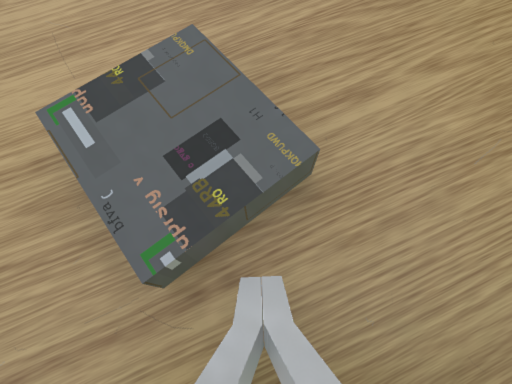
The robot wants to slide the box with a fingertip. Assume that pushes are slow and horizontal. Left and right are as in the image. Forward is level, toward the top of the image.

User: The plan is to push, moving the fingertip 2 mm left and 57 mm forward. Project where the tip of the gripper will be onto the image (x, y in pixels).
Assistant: [256, 170]

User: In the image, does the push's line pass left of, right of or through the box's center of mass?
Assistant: Right of it

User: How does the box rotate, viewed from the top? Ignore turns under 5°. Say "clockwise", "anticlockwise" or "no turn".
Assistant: anticlockwise
